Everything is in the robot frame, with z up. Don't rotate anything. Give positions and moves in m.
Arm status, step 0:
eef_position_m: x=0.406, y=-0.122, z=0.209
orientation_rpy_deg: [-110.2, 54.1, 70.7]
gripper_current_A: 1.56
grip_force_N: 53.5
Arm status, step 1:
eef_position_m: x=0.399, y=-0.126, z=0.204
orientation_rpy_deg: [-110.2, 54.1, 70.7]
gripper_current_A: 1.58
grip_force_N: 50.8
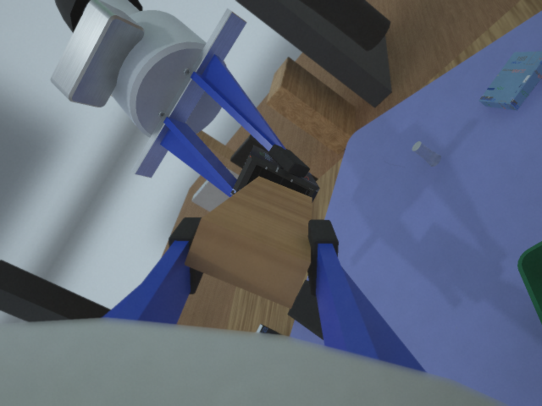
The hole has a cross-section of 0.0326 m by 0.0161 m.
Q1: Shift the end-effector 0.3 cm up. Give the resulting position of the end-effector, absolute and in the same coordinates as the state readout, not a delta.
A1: x=0.399, y=-0.126, z=0.207

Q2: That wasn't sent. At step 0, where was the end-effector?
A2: x=0.406, y=-0.122, z=0.209

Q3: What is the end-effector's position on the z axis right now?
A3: 0.204 m
